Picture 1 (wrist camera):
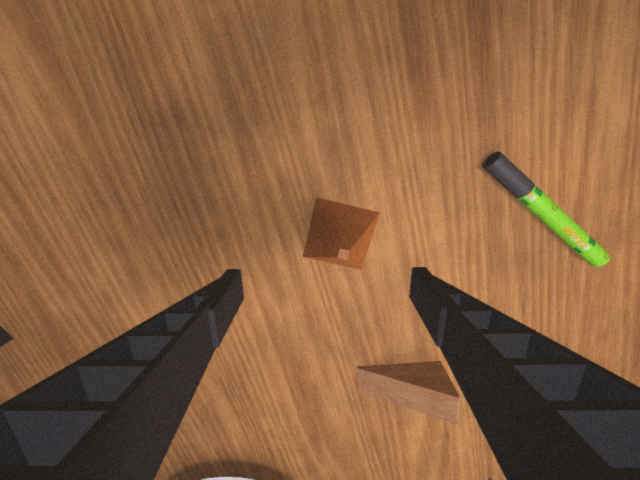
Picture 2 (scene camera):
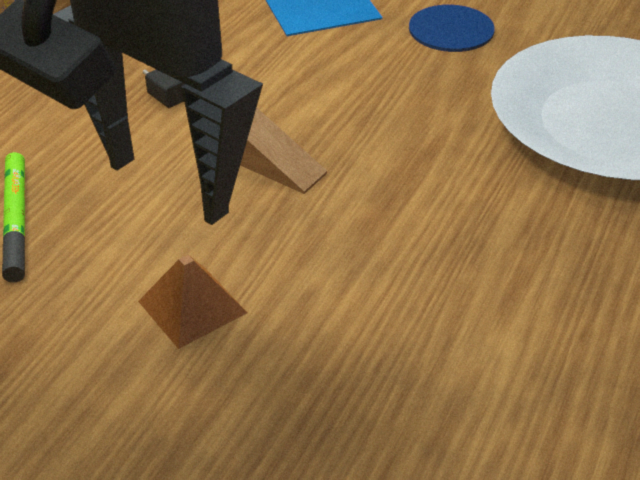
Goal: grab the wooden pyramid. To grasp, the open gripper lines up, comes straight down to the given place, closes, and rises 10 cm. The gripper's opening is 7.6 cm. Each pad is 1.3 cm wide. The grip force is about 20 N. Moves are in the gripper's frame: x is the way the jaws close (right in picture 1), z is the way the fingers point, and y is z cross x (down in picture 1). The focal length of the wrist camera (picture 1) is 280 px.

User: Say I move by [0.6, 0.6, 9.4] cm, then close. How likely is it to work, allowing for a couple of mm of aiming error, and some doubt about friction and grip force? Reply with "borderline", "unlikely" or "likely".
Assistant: borderline

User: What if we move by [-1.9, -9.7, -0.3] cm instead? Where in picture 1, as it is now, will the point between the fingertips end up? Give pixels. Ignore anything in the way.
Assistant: [264, 27]

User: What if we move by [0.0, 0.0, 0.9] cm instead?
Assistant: [325, 274]

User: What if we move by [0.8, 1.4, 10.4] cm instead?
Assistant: [335, 239]

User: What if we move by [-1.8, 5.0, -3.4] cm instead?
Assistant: [281, 437]
